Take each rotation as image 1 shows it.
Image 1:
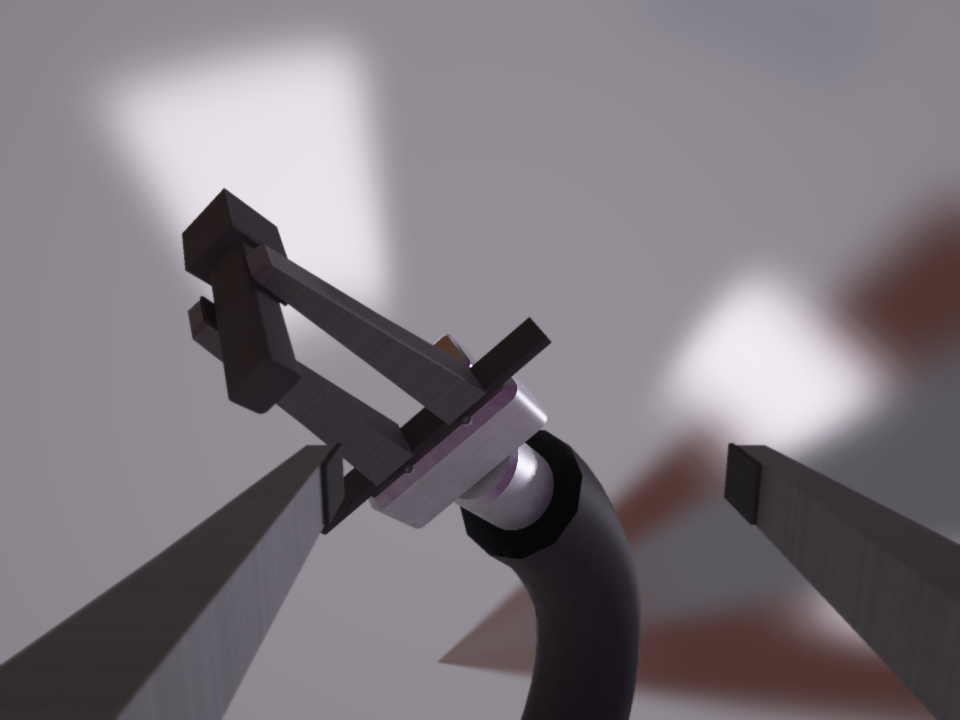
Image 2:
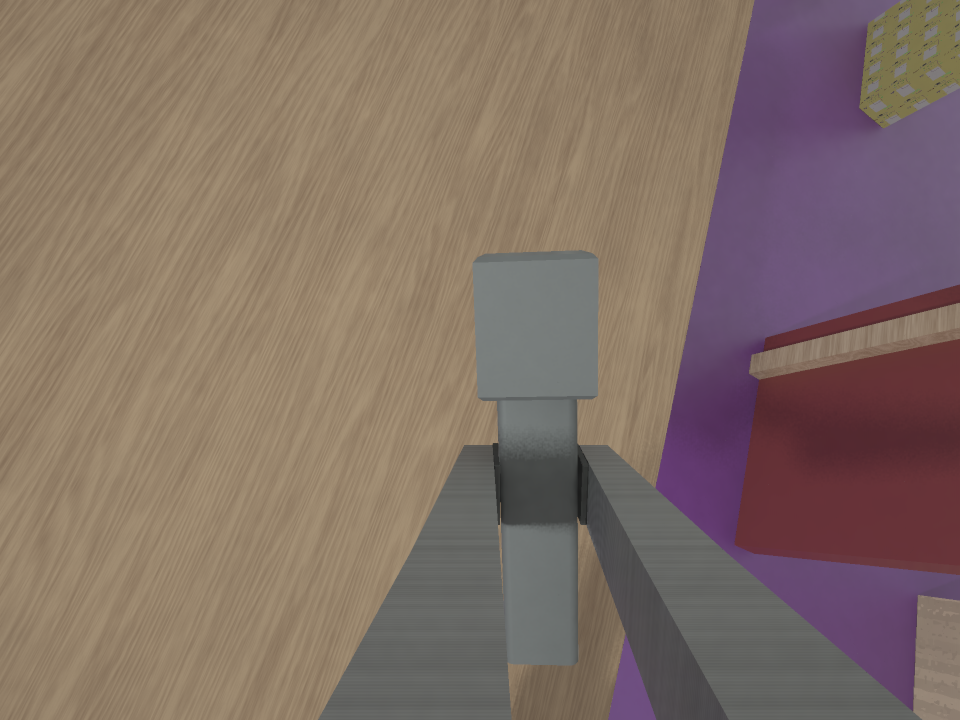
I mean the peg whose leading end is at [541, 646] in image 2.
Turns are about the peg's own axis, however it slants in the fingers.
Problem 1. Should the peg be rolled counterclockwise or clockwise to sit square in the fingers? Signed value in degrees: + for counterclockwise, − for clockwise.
-4
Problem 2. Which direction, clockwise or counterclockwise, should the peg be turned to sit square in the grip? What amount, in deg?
4° clockwise
